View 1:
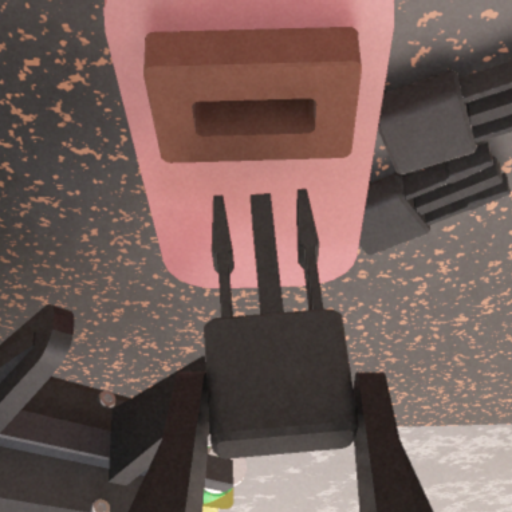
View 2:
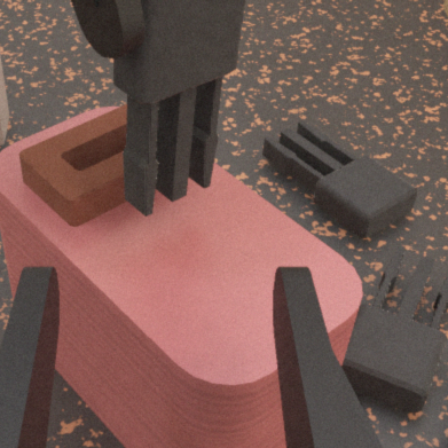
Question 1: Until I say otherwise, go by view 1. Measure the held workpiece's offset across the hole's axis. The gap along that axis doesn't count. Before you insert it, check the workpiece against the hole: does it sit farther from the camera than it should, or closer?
Farther

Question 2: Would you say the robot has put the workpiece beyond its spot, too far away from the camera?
Yes

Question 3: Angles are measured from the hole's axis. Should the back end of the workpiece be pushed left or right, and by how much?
Left, 3°

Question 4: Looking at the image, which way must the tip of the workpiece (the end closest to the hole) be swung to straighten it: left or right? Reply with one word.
right

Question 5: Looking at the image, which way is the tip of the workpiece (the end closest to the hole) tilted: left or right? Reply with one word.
left
